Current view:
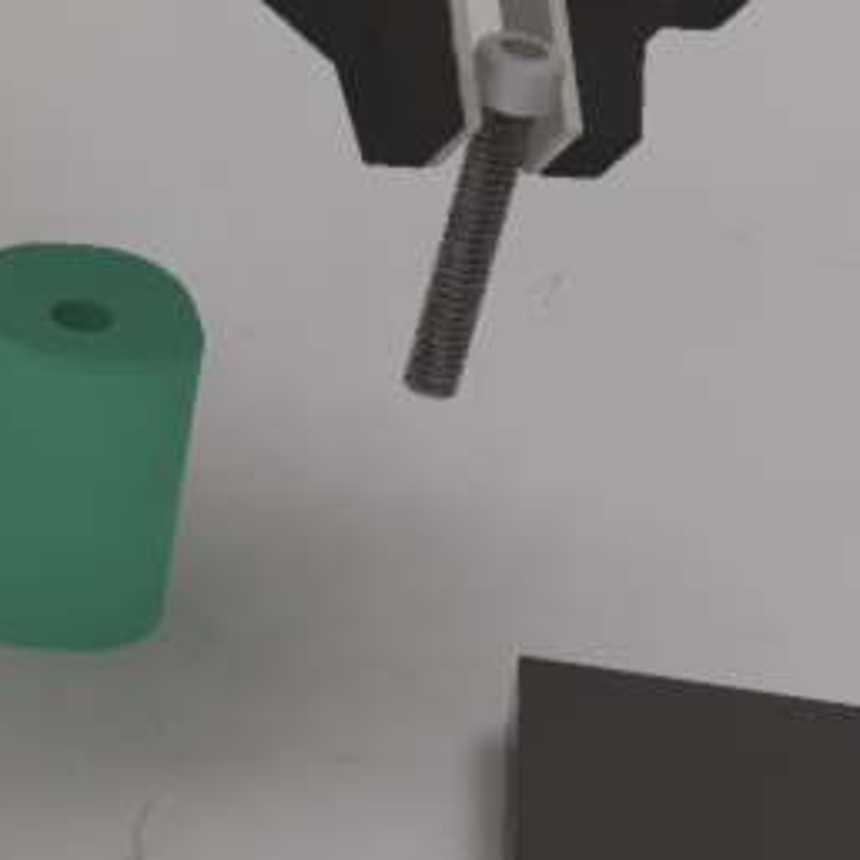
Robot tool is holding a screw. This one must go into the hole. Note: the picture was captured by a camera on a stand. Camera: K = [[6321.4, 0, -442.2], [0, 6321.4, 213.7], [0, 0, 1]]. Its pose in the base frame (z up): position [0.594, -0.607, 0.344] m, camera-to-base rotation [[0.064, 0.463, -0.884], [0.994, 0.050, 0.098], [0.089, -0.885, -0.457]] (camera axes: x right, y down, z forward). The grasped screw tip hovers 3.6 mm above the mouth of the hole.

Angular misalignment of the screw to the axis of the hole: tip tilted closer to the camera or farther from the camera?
closer
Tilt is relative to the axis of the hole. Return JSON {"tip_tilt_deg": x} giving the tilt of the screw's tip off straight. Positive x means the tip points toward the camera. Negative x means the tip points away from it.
{"tip_tilt_deg": 2}
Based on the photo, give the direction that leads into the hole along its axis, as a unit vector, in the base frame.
[0.00, 0.00, -1.00]
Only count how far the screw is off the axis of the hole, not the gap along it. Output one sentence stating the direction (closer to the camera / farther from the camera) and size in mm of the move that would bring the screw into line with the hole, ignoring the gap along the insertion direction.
Move it 10.3 mm farther from the camera.
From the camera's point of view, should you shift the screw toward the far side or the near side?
The far side
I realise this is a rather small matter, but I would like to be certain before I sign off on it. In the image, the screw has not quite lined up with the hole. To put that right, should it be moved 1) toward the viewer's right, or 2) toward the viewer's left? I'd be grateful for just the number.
2
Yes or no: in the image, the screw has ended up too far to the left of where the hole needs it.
No
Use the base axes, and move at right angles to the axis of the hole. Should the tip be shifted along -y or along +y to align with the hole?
-y
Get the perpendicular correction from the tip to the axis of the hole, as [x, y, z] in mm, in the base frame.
[-18.6, -33.3, 0.0]
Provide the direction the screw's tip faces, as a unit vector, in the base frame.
[0.02, -0.10, -1.00]
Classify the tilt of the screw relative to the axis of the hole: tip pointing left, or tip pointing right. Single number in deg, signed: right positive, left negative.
-5
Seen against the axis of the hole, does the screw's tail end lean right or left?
right
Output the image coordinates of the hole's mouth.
(82, 316)
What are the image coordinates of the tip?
(429, 387)
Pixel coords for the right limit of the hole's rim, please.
(114, 321)
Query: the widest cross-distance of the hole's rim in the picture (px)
66 px
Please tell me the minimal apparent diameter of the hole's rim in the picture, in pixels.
30 px
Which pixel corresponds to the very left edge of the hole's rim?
(49, 311)
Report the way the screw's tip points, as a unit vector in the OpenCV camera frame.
[-0.18, 0.88, 0.43]
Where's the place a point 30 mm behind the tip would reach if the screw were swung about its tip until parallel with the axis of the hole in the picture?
(474, 128)
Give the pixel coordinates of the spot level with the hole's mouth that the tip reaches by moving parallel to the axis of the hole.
(423, 417)
